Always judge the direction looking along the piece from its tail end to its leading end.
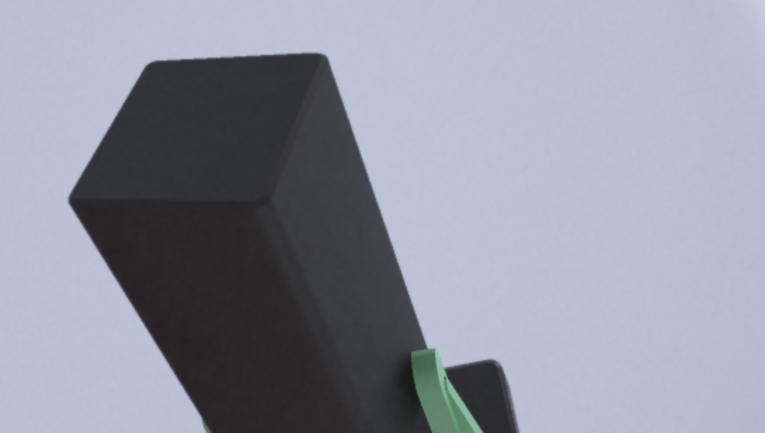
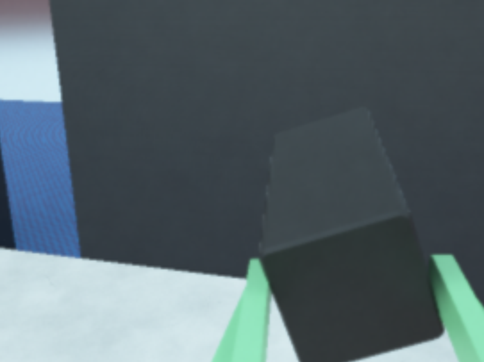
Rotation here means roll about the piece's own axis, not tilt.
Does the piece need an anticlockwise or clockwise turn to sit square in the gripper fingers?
Clockwise
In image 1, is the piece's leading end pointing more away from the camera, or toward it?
Toward
